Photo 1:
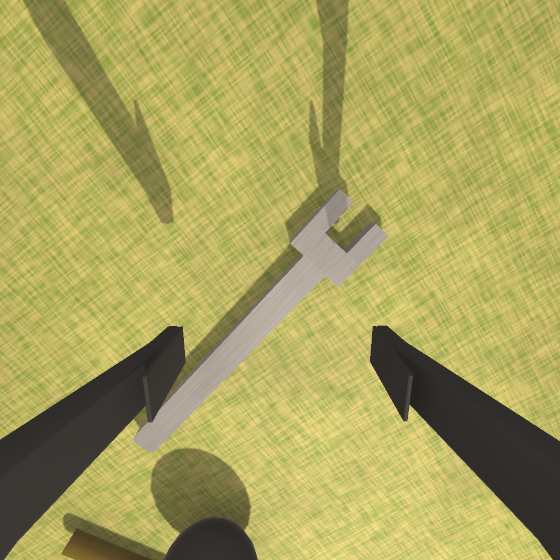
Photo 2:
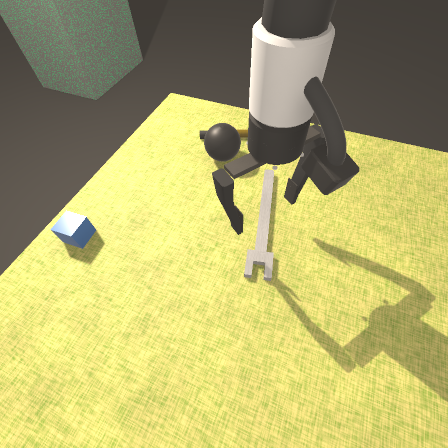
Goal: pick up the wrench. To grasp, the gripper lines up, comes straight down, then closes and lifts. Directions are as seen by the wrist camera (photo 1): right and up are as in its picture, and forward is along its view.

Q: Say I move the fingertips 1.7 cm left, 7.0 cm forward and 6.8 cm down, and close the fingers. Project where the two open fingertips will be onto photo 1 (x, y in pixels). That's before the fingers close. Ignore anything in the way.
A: (190, 423) and (315, 423)

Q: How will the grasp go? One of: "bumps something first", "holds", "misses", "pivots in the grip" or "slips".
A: bumps something first
